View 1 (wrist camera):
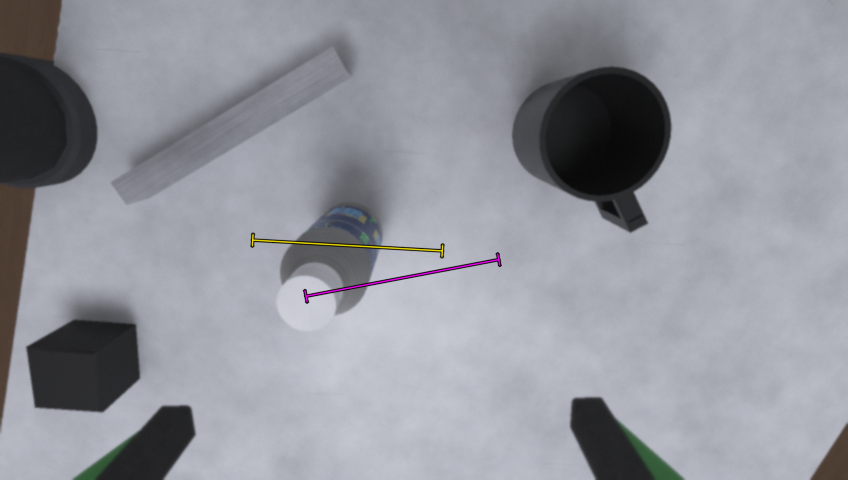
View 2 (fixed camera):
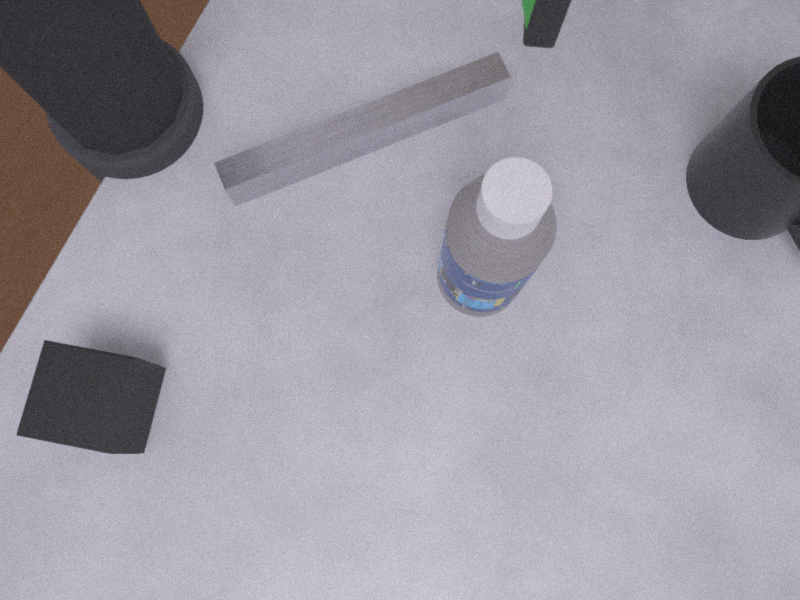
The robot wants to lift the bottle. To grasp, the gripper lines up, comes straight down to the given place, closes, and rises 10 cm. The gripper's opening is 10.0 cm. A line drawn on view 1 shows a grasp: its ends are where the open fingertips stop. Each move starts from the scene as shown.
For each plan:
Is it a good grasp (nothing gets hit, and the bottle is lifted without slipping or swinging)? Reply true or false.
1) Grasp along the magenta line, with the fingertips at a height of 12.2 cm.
false
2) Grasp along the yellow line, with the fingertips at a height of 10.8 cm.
false
